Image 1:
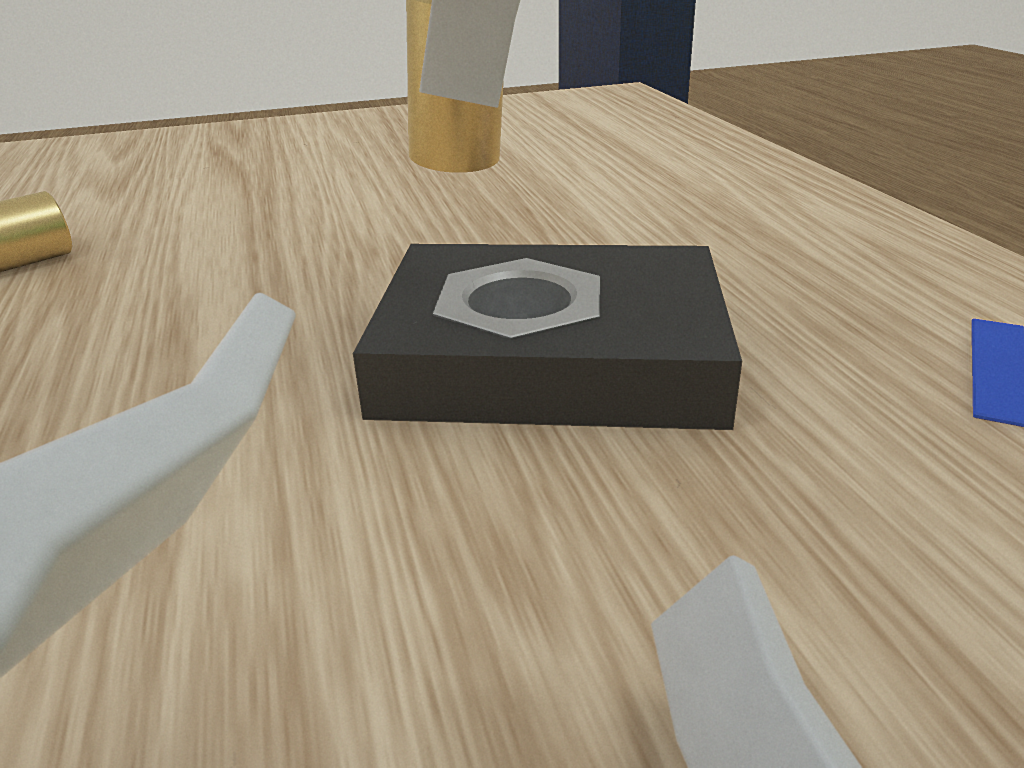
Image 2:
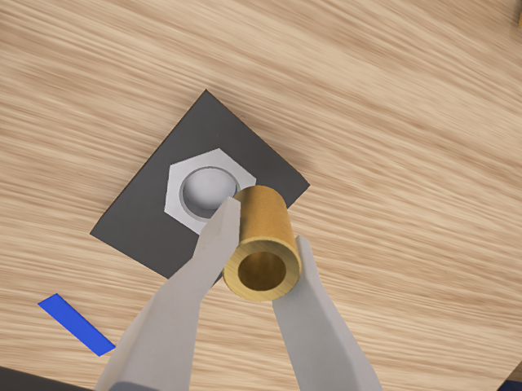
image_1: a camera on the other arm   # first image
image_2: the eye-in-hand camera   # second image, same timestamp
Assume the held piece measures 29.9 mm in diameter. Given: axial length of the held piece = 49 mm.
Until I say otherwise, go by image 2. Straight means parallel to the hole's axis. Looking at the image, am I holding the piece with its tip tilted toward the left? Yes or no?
No
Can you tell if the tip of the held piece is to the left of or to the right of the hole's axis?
right
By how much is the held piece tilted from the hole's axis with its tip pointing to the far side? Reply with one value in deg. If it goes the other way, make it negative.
0
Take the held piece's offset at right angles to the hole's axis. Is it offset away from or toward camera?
Toward
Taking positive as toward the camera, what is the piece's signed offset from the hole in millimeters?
+4.0 mm
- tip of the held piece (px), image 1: (454, 155)
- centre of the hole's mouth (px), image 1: (519, 293)
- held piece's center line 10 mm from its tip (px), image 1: (454, 124)
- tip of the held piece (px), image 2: (257, 212)
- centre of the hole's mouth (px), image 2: (210, 195)
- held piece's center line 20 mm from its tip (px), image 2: (259, 232)
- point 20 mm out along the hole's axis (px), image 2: (211, 208)
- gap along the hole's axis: 43.6 mm
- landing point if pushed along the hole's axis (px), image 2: (247, 182)
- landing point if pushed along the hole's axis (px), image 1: (462, 277)
